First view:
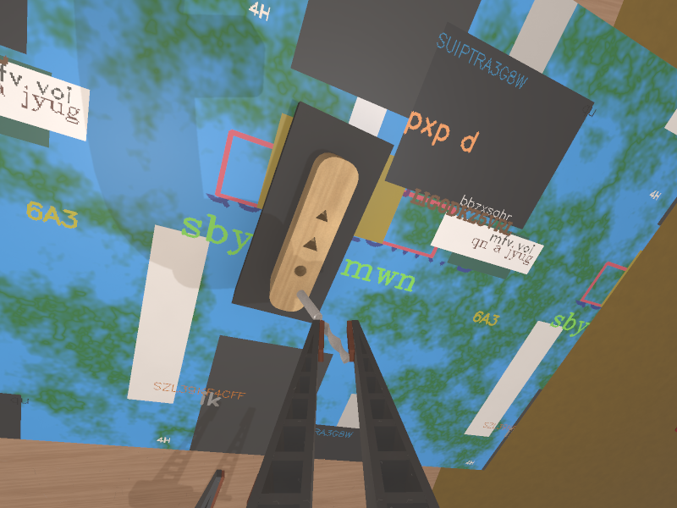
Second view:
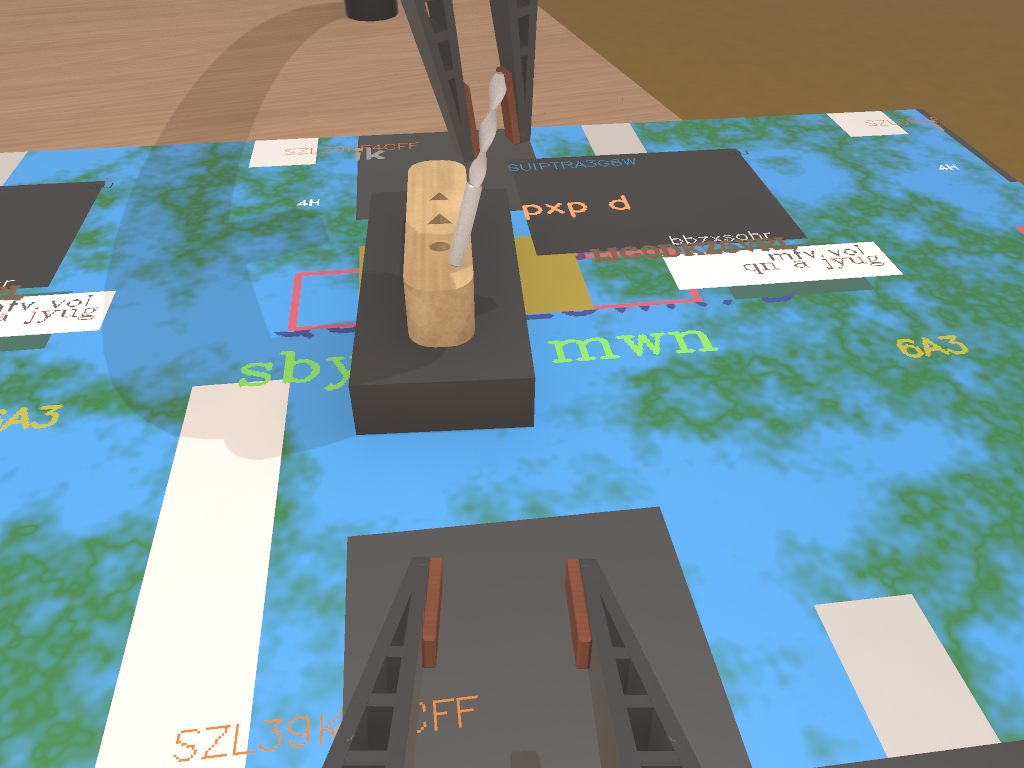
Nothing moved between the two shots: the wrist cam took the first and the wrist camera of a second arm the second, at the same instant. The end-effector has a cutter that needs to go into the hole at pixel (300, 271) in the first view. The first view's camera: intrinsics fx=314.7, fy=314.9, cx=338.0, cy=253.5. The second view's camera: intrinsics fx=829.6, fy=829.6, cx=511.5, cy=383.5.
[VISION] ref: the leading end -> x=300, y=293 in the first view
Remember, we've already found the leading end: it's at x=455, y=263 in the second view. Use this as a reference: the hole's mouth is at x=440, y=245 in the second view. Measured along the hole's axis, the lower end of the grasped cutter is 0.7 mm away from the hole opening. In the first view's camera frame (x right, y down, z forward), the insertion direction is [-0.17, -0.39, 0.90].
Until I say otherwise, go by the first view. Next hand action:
Swing the cutter's tail end 16° to the left, pivoting on its leading end. Shift the cutter 0.19 cm to the right and 1.48 cm nearer to the camera. Then push it straight in.
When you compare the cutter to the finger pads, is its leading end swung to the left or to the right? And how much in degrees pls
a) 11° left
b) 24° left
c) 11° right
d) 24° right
b
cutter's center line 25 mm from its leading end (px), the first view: x=315, y=314
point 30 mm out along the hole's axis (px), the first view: x=304, y=296
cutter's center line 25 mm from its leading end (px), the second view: x=471, y=196
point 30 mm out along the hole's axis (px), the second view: x=435, y=166
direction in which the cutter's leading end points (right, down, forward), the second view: [-0.25, 0.82, 0.52]
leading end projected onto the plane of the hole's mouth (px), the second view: x=455, y=265
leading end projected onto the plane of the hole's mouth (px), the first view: x=300, y=292
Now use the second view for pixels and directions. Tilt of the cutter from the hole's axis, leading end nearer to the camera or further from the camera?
nearer
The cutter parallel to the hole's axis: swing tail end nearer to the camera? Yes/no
yes
